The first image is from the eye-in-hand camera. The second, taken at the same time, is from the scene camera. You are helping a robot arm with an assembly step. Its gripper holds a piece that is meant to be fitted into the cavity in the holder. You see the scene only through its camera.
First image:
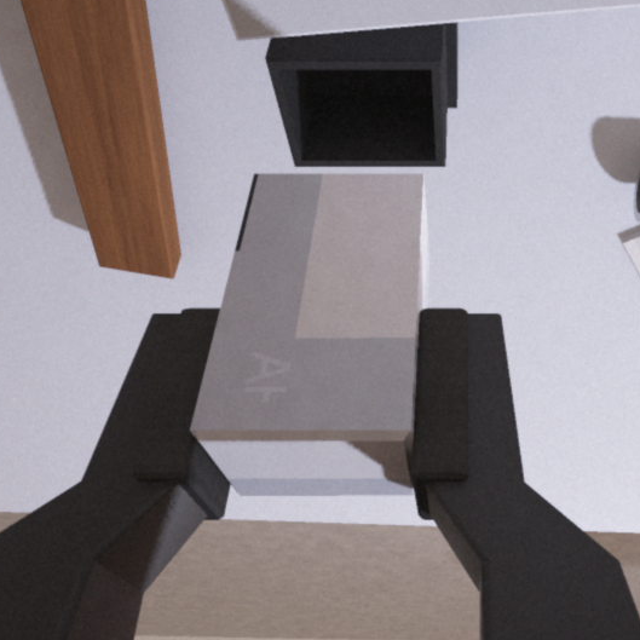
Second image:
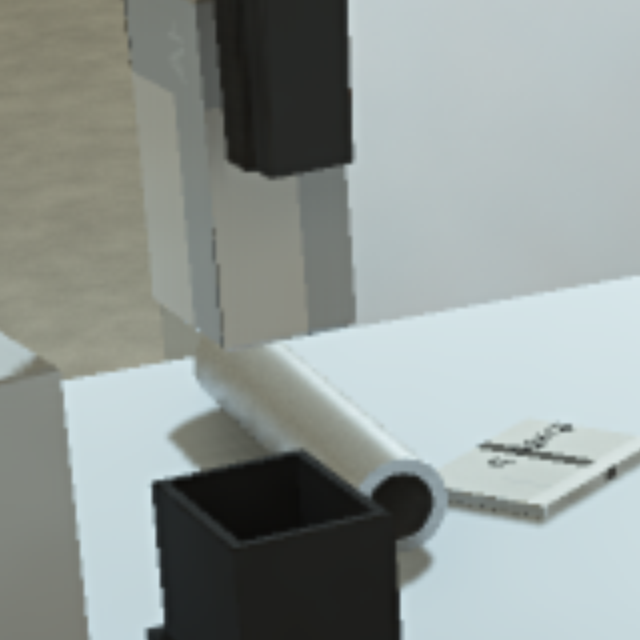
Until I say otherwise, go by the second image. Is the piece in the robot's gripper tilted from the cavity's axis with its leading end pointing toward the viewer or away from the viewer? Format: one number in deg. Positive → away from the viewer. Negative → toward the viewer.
0
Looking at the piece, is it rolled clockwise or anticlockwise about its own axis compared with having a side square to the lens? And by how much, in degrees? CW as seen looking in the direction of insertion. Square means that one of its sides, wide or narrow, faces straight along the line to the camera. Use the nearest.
anticlockwise, 20 degrees
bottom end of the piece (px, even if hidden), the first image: (348, 214)
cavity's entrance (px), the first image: (362, 118)
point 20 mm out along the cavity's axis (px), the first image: (351, 196)
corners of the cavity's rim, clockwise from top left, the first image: (278, 69), (431, 69), (436, 160), (301, 160)
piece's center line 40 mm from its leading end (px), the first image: (318, 441)
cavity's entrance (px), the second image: (269, 496)
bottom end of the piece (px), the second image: (253, 316)
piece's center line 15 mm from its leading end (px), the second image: (243, 200)
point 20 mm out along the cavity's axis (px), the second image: (256, 347)
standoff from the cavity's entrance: 24.2 mm
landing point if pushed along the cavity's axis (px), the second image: (268, 497)
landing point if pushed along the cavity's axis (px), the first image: (361, 117)
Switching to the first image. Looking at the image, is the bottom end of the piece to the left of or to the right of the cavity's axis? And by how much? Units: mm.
left, 0.1 mm
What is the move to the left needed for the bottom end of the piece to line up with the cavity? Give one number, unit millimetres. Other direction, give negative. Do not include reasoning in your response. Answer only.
-0.1
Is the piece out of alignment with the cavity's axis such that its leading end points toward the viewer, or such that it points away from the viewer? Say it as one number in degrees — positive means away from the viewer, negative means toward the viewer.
0
